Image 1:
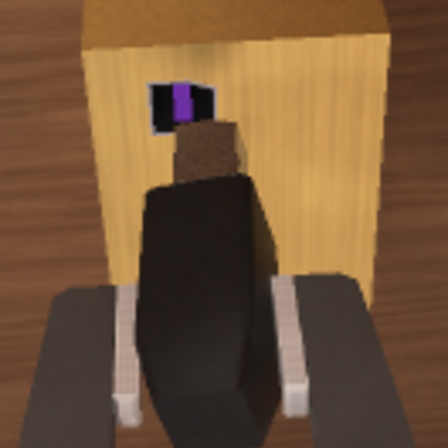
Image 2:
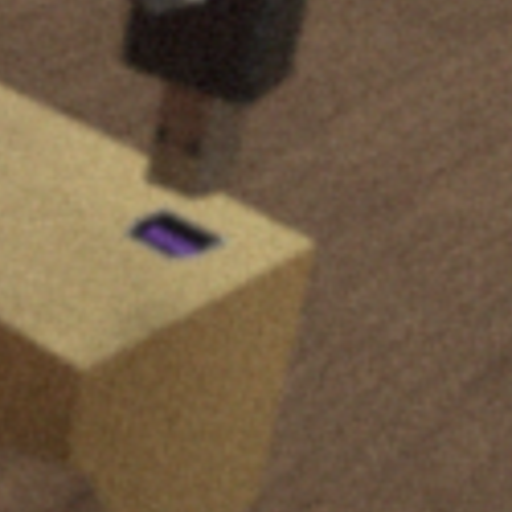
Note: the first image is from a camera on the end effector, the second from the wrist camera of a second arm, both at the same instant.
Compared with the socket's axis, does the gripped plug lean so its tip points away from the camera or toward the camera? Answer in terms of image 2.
Toward
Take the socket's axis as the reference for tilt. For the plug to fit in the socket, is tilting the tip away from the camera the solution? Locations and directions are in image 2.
Yes
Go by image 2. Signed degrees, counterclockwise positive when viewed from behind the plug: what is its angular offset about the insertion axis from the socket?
+13
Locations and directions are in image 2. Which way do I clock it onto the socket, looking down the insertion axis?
Clockwise
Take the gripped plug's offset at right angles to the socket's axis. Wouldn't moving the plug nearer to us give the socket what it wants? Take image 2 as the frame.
No
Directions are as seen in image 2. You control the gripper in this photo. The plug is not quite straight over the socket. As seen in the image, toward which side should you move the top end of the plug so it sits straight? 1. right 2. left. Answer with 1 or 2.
2
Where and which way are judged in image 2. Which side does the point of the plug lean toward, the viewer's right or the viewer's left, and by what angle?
The viewer's left, 2°
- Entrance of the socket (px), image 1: [182, 107]
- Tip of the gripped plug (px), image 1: [213, 141]
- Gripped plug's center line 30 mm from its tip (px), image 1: [209, 358]
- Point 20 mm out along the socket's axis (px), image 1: [188, 230]
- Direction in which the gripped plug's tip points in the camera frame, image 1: [0.03, -0.58, 0.81]
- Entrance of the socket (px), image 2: [172, 235]
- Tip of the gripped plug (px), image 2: [183, 182]
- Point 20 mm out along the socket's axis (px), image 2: [200, 65]
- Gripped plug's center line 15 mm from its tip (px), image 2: [211, 45]
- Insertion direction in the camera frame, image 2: [-0.09, 0.86, 0.50]
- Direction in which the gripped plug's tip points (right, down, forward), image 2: [-0.14, 0.88, 0.46]
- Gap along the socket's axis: 8.8 mm
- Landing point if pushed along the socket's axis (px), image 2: [170, 256]
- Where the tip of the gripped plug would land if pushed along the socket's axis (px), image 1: [209, 91]
